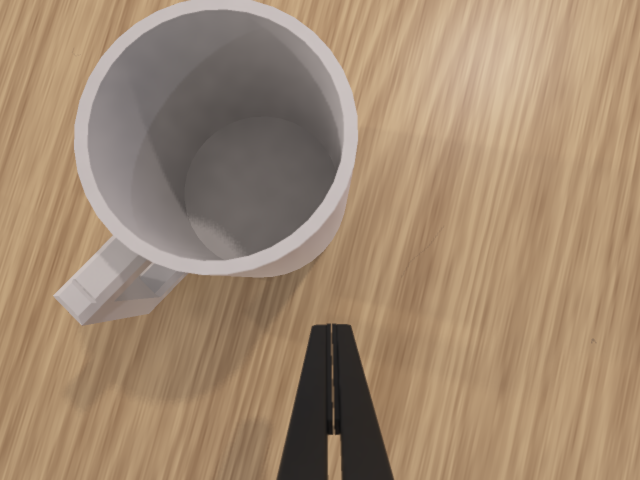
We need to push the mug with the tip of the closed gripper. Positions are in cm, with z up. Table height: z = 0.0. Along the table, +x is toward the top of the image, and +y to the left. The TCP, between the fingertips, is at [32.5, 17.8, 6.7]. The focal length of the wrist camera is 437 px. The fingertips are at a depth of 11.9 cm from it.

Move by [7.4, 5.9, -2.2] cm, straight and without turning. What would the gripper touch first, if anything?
The mug

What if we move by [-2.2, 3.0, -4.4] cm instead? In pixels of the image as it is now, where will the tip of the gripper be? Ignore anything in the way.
[251, 377]

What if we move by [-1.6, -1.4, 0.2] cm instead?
[385, 392]

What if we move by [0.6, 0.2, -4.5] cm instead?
[326, 299]

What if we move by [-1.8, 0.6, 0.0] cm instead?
[309, 397]

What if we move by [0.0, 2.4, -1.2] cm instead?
[252, 325]

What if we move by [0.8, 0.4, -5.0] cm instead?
[321, 293]

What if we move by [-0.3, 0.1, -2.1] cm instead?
[329, 332]
